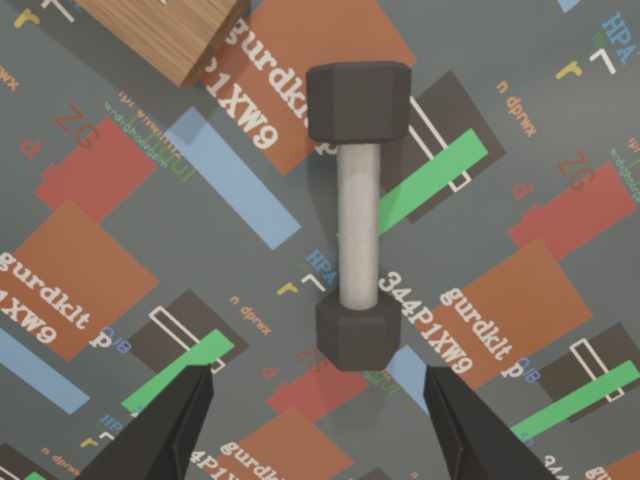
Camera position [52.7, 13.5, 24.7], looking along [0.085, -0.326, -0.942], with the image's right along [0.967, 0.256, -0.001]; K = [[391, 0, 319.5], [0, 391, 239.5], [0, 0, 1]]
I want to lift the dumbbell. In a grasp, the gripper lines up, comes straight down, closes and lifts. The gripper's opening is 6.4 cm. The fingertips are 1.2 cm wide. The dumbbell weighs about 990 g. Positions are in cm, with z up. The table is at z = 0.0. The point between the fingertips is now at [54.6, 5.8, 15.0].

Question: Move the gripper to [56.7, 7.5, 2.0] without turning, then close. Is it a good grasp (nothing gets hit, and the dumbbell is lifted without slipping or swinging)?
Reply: Yes.

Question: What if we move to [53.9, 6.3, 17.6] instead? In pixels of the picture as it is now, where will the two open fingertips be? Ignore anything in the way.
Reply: [156, 426] and [428, 428]

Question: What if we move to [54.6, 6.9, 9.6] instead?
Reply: [250, 272] and [400, 273]

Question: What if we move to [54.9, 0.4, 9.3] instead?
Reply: [229, 390] and [361, 391]

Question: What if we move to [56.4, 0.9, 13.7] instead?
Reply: [245, 468] and [414, 469]

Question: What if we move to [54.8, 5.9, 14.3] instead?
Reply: [224, 361] and [424, 362]

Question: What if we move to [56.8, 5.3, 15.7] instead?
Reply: [277, 425] and [494, 427]

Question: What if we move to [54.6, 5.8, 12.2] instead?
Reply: [232, 328] and [405, 329]

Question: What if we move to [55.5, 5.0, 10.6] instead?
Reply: [258, 327] and [411, 328]
